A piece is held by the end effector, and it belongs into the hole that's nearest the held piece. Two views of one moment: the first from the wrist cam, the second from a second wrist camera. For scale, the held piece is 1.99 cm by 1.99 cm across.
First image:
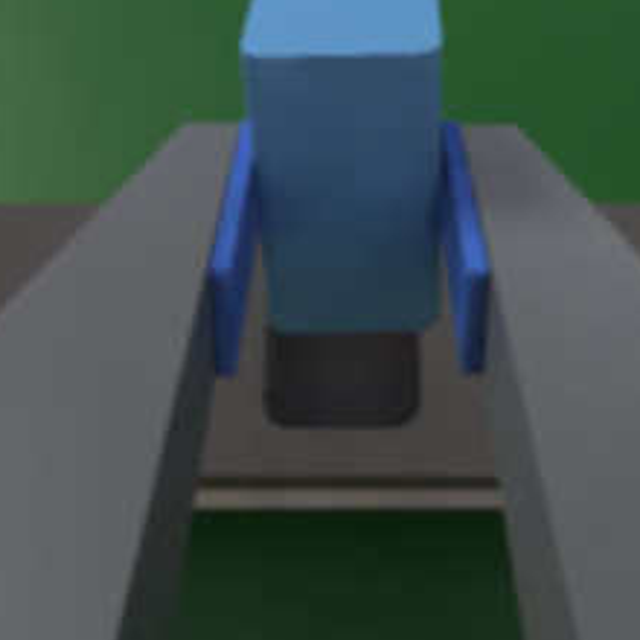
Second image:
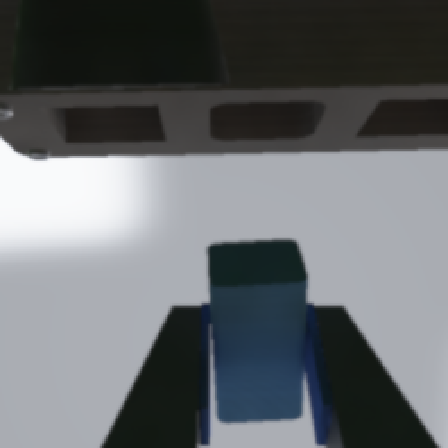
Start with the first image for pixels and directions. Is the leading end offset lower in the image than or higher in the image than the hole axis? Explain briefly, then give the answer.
Leading end at (356, 276), hole at (342, 347)
Gap along the axis ≈ 28.2 mm
Pushed straight in, it lands at (360, 331)
Its miss has a component of 16.0 px toward the top of the picture
Scale that way ≈ 6.85 px/mm
Offset = 16.0 / 6.85 = 2.3 mm
Final answer: higher

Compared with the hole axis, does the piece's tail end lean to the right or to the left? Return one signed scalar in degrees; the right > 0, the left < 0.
-2

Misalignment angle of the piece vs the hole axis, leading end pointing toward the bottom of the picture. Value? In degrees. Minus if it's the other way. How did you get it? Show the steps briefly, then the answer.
Leading end at (356, 276)
30 mm back along its center line: (345, 57)
If it were straight, that would be at (350, 187)
The difference has a component of 151.4 px toward the top of the picture
At about 8.91 px/mm, that's 151.4 / 8.91 = 17.0 mm
Its tail end leans asin(17.0 / 30) = 35° that way, so its leading end points toward the bottom of the picture
Final answer: +35

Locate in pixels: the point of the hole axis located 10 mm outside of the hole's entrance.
(340, 331)

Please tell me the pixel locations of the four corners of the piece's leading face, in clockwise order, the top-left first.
(282, 229), (435, 226), (441, 331), (266, 333)

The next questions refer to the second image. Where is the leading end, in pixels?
(255, 261)

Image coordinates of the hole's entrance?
(264, 122)

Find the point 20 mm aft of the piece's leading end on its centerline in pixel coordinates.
(256, 340)

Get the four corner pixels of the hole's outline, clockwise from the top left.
(209, 103), (330, 100), (311, 138), (209, 140)

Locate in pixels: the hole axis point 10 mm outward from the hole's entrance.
(266, 171)

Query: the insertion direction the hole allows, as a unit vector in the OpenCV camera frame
[-0.03, -1.00, 0.00]

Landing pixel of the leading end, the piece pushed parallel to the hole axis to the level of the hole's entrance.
(252, 126)
